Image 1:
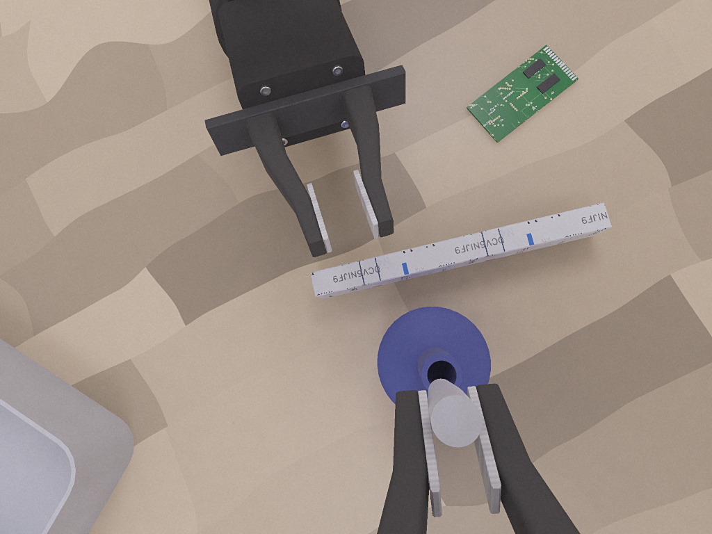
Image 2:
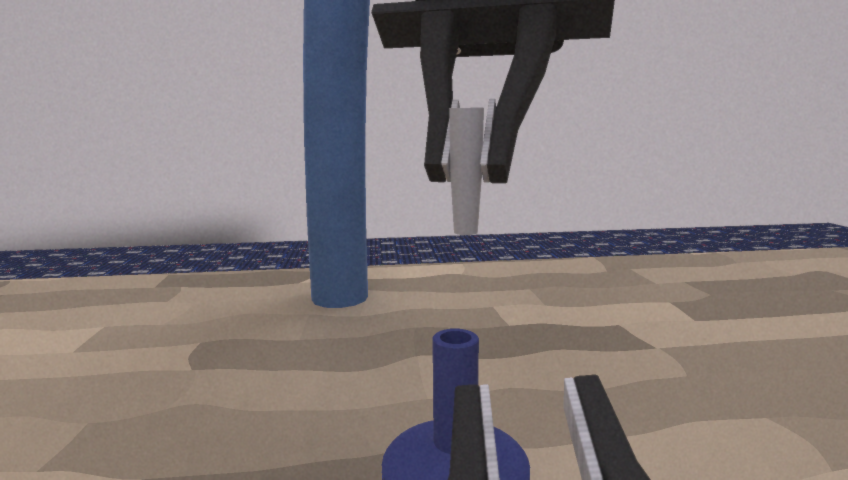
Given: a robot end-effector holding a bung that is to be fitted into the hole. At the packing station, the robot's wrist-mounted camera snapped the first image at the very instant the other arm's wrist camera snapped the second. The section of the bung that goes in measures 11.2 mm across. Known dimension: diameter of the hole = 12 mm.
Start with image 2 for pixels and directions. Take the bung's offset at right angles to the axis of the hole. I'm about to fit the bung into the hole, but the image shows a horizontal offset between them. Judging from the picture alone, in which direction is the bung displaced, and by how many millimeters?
Right, 4 mm.

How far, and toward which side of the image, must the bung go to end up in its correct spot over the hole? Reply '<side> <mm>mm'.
left 4mm
